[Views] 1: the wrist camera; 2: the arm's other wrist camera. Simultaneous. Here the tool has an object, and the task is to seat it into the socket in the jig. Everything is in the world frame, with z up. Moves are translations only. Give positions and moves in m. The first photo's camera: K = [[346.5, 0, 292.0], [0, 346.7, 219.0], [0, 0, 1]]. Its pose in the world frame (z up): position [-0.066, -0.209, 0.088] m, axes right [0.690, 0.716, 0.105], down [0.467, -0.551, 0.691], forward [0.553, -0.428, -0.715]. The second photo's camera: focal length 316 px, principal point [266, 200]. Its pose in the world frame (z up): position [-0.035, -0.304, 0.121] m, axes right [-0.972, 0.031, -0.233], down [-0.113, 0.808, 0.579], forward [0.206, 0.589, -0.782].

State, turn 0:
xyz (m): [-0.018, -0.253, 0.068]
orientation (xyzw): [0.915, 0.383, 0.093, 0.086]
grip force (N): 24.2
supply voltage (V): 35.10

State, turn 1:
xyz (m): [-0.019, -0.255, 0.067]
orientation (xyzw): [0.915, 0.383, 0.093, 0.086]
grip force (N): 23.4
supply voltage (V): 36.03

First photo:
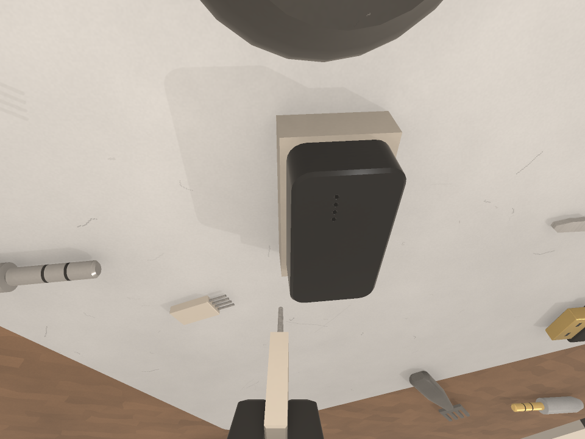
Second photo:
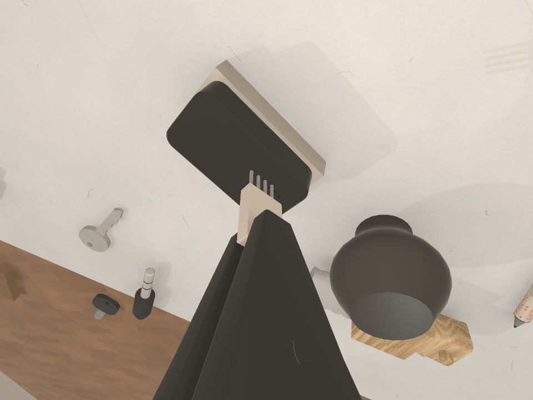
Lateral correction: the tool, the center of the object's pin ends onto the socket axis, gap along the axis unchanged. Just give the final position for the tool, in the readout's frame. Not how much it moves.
[-0.016, -0.236, 0.067]
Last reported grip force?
23.4 N
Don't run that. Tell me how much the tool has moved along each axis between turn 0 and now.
[-0.001, -0.002, -0.001]
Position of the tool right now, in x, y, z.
[-0.019, -0.255, 0.067]
